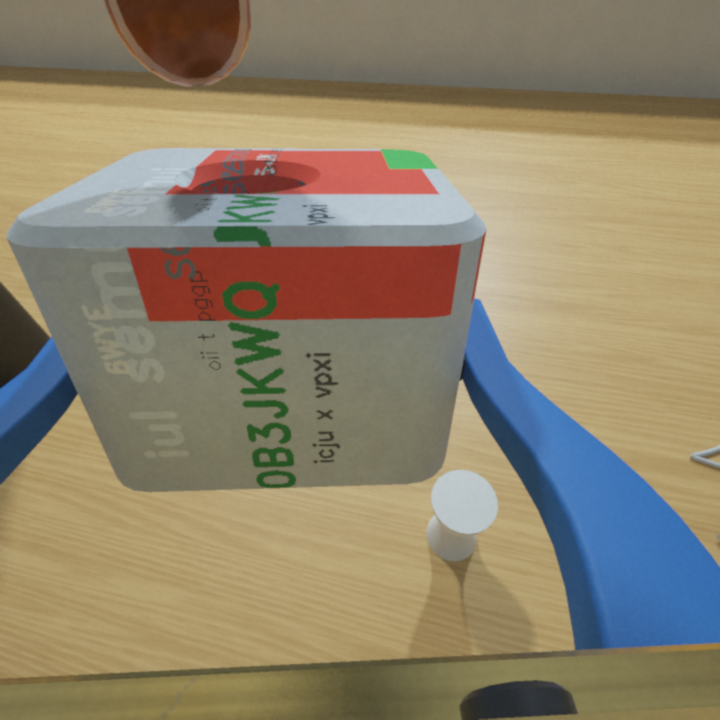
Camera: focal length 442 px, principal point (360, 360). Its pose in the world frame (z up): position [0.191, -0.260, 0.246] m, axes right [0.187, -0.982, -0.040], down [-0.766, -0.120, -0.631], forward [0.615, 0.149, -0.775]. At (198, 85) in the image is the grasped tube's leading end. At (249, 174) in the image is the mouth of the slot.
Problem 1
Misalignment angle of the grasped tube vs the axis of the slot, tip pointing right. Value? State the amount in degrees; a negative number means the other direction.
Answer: +3
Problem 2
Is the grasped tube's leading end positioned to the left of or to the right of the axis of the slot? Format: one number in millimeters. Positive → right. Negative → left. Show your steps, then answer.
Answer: Tip at (198, 85), slot at (249, 174)
Gap along the axis ≈ 11.1 mm
Pushed straight in, it lands at (213, 175)
Its miss has a component of 35.5 px left
Scale that way ≈ 7.11 px/mm
Offset = 35.5 / 7.11 = 5.0 mm
Final answer: -5.0
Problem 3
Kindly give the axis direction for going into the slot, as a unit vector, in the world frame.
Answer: [-0.27, 0.00, -0.96]
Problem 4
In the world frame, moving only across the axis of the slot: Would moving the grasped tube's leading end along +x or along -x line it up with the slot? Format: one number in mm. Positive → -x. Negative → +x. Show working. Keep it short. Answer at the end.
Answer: Move right ≈ 5.0 mm, along [0.42, -0.90, -0.12]
Move to the far side ≈ -0.5 mm, along [0.86, 0.44, -0.24]
x: 5.0 × 0.42 + -0.5 × 0.86 = 1.7 mm
Final answer: -1.7
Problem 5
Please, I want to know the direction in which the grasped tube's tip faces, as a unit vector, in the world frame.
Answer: [-0.26, -0.06, -0.96]
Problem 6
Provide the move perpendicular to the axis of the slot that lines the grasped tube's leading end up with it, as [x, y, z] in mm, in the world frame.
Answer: [1.7, -4.7, -0.5]
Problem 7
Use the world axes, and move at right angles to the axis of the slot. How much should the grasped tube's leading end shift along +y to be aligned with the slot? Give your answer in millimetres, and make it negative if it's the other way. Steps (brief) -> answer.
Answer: Move right ≈ 5.0 mm, along [0.42, -0.90, -0.12]
Move to the far side ≈ -0.5 mm, along [0.86, 0.44, -0.24]
y: 5.0 × -0.9 + -0.5 × 0.44 = -4.7 mm
Final answer: -4.7
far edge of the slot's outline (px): (245, 162)
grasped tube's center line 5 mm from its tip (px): (187, 37)
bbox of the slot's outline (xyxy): [188, 162, 307, 190]
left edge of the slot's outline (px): (188, 177)
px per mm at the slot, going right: 7.0
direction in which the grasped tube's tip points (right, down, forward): [0.05, 0.81, 0.58]
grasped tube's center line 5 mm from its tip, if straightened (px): (190, 37)
